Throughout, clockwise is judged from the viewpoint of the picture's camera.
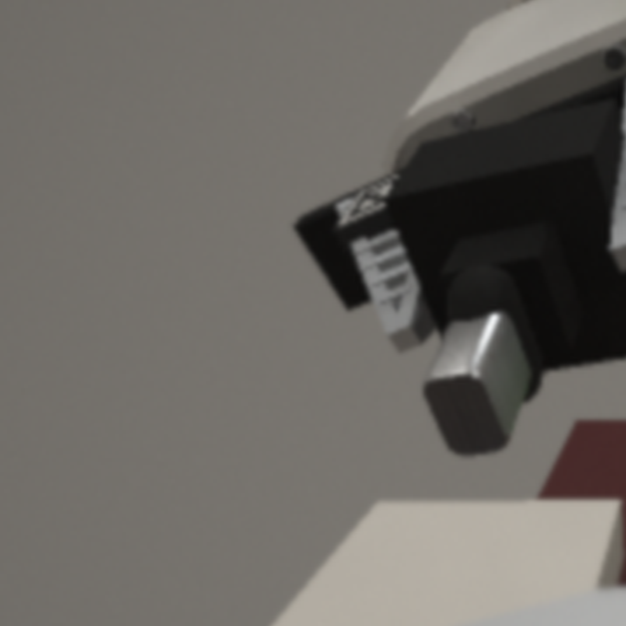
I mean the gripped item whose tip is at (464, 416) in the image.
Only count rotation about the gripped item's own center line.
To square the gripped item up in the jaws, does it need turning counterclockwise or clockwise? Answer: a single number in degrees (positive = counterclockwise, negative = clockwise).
+10
